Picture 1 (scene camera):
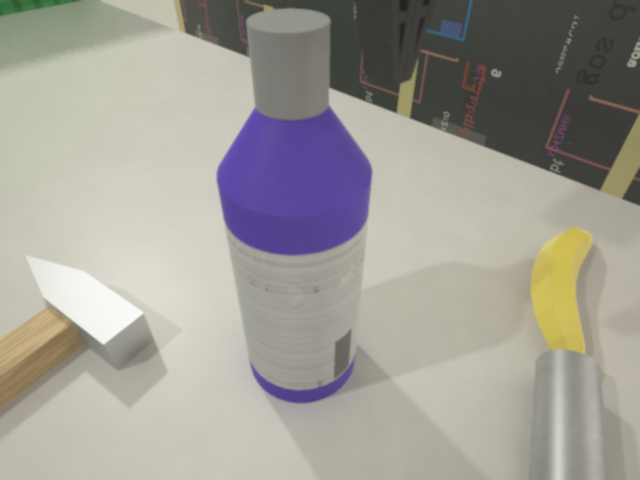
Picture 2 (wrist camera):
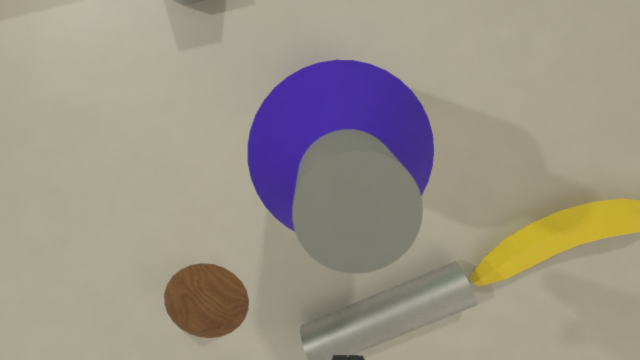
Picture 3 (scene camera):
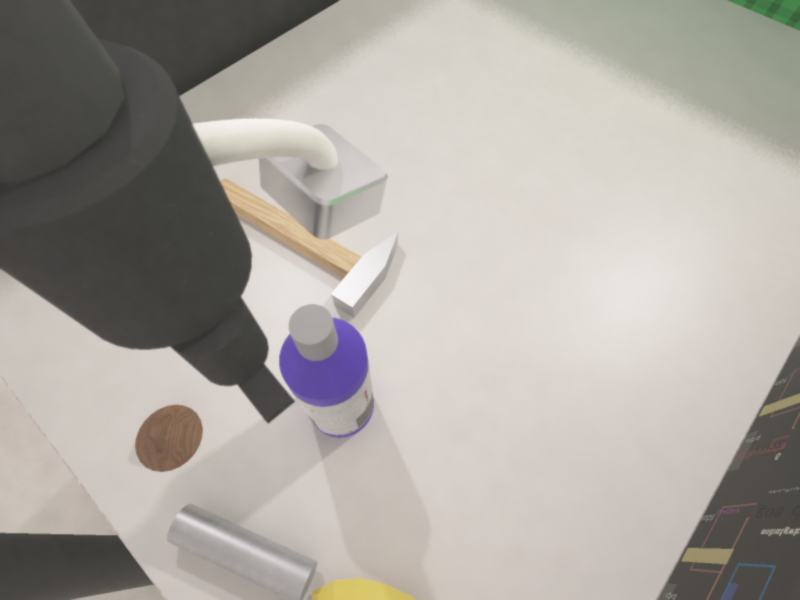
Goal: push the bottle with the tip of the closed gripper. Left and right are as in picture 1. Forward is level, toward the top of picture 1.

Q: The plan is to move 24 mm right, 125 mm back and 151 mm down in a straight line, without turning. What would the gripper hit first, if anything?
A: Nothing
